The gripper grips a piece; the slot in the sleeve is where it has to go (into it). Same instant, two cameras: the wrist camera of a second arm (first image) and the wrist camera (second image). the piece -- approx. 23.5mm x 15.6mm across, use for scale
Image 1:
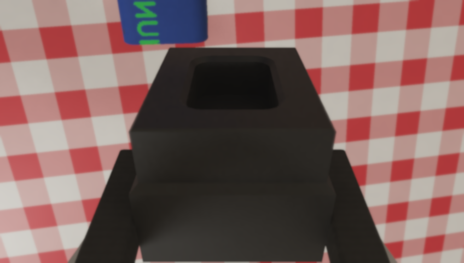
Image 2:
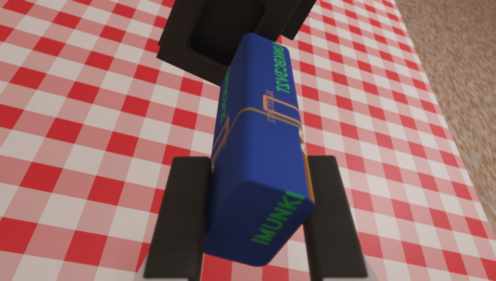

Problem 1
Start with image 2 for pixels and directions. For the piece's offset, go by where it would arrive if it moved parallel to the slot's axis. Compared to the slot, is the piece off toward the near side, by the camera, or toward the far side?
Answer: Toward the far side, 10 mm.
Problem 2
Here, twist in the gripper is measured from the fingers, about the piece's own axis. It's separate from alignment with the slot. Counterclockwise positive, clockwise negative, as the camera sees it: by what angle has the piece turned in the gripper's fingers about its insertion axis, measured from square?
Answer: -25°
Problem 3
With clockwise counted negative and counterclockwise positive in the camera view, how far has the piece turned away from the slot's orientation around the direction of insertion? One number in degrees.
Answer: +4°
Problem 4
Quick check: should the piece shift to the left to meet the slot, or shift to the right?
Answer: It should shift to the left.
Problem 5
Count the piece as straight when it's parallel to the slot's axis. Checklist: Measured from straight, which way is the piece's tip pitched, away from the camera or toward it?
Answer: The tip is pitched 2° toward the camera.
